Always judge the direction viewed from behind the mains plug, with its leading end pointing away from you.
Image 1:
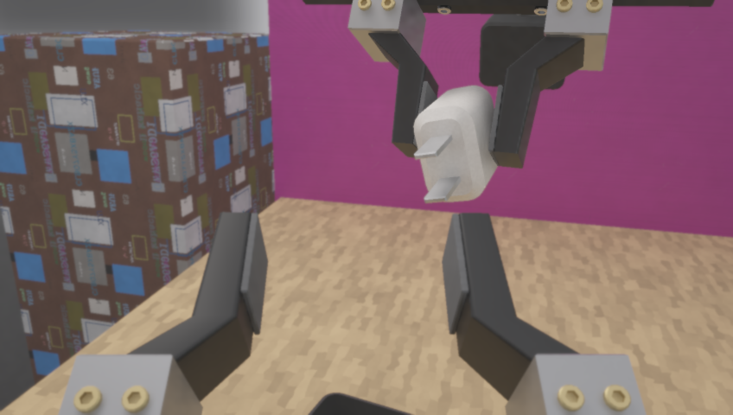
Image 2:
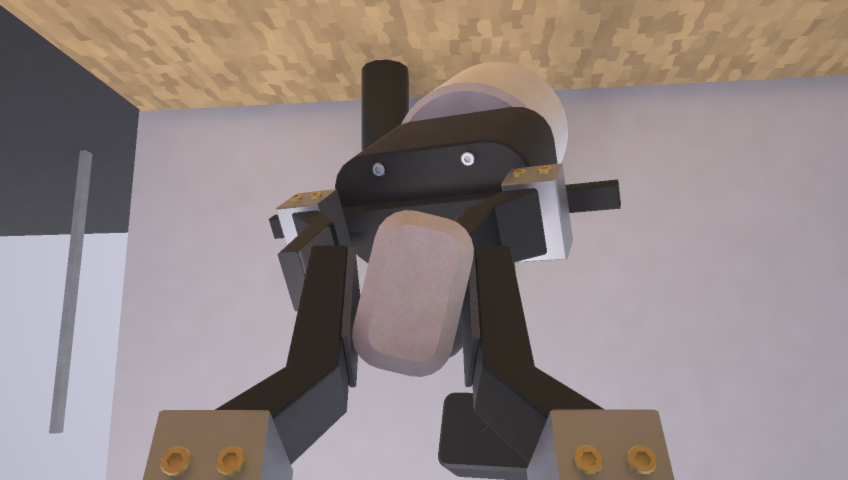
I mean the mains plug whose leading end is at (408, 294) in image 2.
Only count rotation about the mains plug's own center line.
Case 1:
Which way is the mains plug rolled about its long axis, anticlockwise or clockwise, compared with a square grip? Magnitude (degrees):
Clockwise, 13.3°
